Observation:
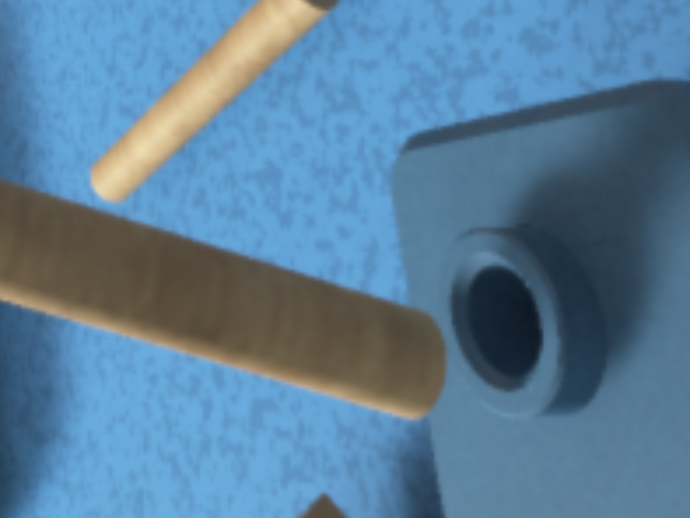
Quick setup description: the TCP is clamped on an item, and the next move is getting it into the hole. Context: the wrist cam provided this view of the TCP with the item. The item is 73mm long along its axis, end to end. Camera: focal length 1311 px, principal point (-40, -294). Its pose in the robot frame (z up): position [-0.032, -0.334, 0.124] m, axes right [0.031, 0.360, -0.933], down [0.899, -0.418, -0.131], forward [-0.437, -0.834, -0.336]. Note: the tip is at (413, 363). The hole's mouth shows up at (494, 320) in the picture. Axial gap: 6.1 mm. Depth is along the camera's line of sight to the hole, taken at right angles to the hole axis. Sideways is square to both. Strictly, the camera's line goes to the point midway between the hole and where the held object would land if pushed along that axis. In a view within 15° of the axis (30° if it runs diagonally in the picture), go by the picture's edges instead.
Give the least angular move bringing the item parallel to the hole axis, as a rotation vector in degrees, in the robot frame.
[0, 15, 0]
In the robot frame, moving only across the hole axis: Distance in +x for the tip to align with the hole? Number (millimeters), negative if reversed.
-3.0
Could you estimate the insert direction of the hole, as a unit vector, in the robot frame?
[0.00, 0.00, -1.00]
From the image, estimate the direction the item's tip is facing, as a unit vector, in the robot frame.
[0.26, 0.01, -0.97]
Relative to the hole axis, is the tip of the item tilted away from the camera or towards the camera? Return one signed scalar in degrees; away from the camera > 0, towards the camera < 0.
0
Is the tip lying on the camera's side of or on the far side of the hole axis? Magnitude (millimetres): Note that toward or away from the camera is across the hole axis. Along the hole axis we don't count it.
3.6 mm to the far side
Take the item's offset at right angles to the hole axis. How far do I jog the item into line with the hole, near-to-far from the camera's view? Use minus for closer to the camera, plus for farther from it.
-3.6 mm
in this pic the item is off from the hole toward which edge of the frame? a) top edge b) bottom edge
b
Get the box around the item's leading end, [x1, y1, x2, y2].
[382, 310, 446, 418]
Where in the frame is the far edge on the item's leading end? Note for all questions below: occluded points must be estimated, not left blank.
(382, 364)
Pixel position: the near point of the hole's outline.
(531, 318)
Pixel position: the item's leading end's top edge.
(415, 310)
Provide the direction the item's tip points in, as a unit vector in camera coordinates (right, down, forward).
[0.91, 0.36, 0.21]
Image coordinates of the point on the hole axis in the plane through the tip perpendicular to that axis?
(435, 322)
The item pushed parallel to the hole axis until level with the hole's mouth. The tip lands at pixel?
(472, 360)
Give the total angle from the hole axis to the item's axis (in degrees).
15
